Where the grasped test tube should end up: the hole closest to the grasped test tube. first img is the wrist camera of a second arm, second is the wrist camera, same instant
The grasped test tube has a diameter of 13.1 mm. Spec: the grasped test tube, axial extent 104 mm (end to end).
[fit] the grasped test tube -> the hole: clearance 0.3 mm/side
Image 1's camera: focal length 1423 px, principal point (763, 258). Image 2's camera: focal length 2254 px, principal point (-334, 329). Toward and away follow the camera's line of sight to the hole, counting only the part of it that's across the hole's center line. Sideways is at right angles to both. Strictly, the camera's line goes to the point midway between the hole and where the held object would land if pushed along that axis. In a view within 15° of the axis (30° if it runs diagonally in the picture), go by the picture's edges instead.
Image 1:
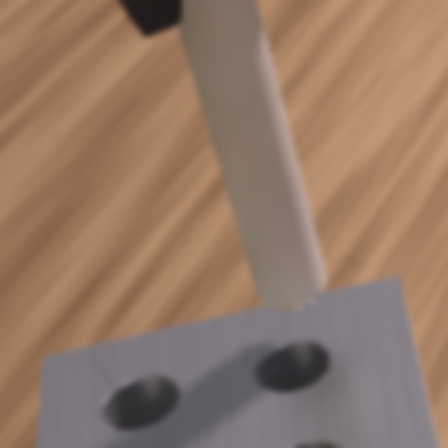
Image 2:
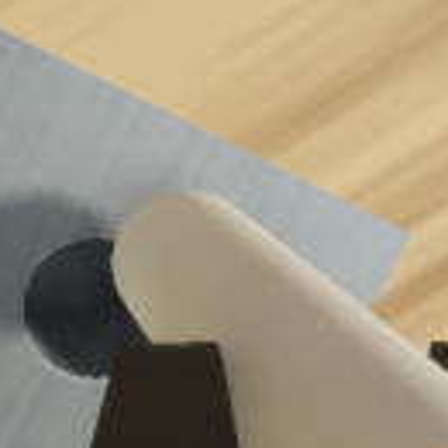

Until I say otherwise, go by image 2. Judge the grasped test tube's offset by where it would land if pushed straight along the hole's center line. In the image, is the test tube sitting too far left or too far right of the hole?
Right
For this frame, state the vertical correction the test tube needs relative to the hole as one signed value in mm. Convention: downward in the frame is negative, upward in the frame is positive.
-6.1 mm
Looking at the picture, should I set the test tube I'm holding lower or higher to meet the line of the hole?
lower
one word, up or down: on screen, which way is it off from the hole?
up
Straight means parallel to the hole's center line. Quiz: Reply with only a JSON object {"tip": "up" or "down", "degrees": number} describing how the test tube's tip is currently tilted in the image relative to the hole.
{"tip": "up", "degrees": 2}
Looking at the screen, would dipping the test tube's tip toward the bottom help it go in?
Yes
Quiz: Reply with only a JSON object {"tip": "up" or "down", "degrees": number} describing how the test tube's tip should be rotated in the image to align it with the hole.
{"tip": "down", "degrees": 2}
